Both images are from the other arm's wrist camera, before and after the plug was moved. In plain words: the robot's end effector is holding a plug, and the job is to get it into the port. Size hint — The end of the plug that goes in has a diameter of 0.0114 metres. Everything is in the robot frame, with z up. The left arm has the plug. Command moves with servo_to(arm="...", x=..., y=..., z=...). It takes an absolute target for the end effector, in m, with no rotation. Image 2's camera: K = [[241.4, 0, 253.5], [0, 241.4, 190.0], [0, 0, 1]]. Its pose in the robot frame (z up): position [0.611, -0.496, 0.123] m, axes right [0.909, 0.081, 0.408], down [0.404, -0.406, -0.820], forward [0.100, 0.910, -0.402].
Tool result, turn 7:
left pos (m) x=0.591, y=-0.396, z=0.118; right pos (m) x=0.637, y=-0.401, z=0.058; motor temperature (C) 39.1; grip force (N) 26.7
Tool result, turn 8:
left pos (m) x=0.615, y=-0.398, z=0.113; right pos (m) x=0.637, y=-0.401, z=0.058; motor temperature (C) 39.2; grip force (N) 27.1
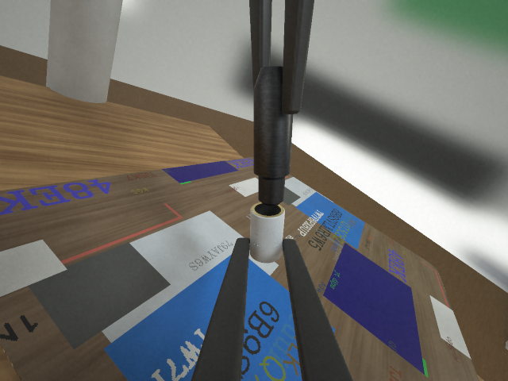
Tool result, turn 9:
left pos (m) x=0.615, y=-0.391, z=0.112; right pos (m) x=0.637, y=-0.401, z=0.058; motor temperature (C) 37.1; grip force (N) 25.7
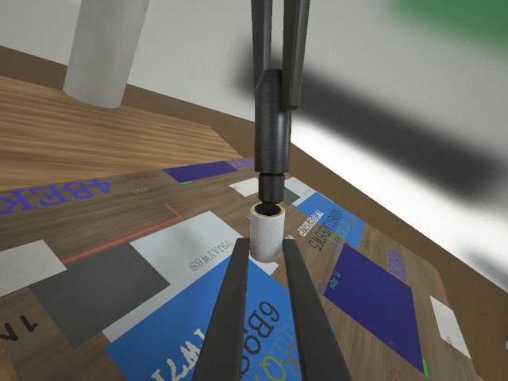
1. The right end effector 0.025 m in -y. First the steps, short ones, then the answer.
Now at x=0.637, y=-0.401, z=0.058
Move by x=0.000, y=-0.025, z=0.000
x: 0.637 + 0.000 = 0.637
y: -0.401 - 0.025 = -0.426
z: 0.058 + 0.000 = 0.058
=> servo_to(arm="right", x=0.637, y=-0.426, z=0.058)
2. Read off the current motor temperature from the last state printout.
37.1 C
